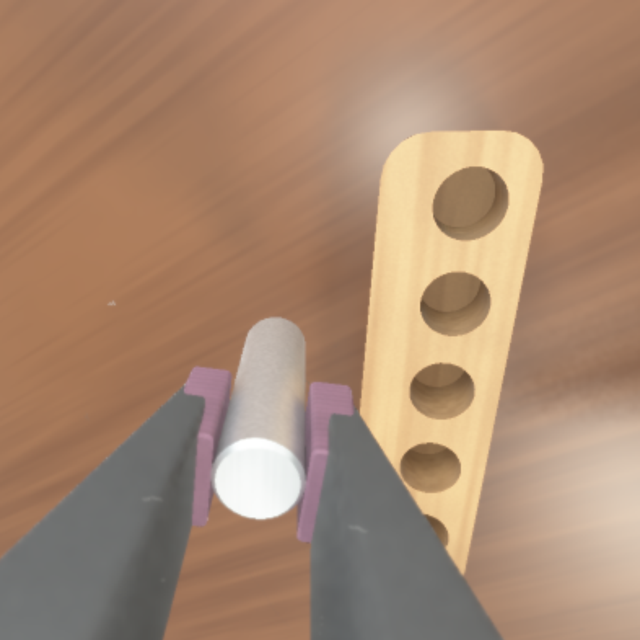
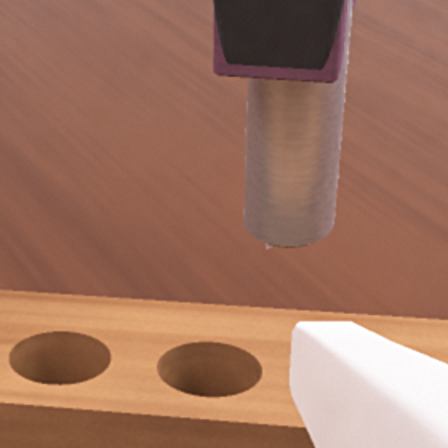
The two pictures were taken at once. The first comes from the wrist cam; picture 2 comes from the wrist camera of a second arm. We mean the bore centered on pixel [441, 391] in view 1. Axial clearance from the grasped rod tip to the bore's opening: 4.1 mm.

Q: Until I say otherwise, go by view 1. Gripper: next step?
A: Tilt the grasped rod's rear end 9 degrees left, pivoting on its tip. Move the grasped rod 43 mm right and 6 mm farther from the camera. Then push it straight in.
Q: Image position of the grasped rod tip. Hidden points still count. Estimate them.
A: [275, 344]
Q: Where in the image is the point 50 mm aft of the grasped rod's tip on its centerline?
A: [262, 443]
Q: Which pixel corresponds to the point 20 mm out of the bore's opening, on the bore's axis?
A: [446, 427]
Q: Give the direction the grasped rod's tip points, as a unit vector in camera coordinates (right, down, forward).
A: [0.12, -0.43, 0.89]
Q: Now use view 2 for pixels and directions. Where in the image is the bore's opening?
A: [209, 368]
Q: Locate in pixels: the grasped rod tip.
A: [288, 224]
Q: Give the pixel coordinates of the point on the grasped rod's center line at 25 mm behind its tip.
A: [295, 96]
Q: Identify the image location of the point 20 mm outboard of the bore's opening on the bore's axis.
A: [216, 249]
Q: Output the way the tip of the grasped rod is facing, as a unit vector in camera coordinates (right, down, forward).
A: [0.08, 0.76, 0.65]
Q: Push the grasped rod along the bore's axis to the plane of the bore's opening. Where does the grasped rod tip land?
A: [286, 245]
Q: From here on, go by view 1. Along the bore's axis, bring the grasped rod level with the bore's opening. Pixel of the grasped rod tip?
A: [278, 339]
